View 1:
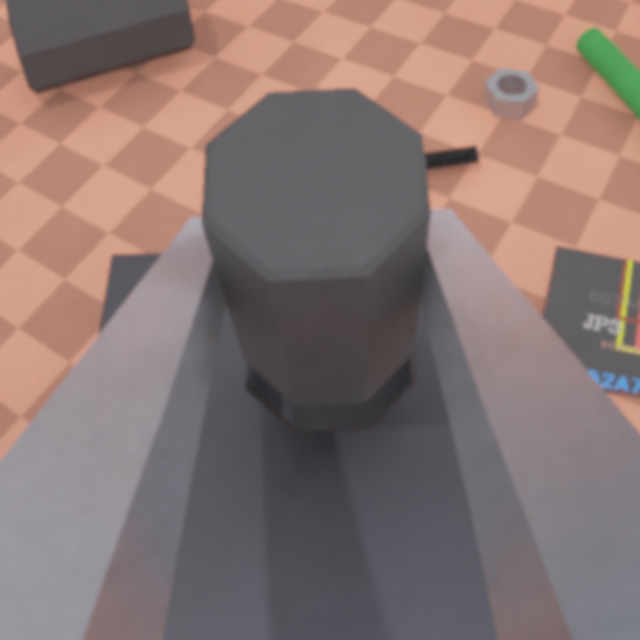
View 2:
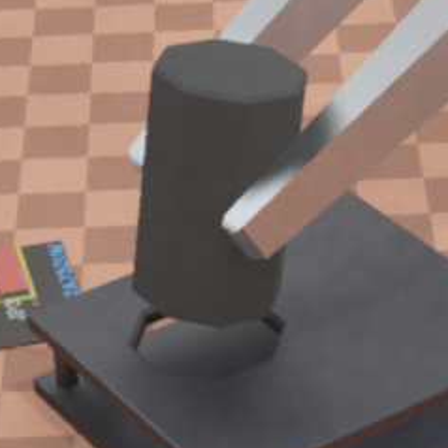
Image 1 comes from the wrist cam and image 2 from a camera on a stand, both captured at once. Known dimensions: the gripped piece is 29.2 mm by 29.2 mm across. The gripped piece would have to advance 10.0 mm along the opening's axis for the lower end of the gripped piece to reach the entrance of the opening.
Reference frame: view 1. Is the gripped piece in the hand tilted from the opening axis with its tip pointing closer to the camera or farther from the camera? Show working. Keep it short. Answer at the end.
Tip at [327, 327]
50 mm back along its center line: [314, 173]
If it were straight, that would be at [308, 123]
The difference has a component of 46.3 px closer to the camera
At about 5.38 px/mm, that's 46.3 / 5.38 = 8.6 mm
Its back end leans asin(8.6 / 50) = 10° that way, so its tip points farther from the camera
So: Farther
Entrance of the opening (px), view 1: [330, 356]
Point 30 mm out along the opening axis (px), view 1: [321, 259]
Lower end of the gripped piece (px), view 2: [205, 293]
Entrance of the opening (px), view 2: [207, 333]
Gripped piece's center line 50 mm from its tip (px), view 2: [230, 66]
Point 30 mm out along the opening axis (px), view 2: [201, 210]
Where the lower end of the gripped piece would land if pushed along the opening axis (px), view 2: [207, 333]
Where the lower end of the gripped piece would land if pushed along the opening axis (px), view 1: [330, 357]
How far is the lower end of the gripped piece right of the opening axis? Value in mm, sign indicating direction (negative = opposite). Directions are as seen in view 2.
+0.1
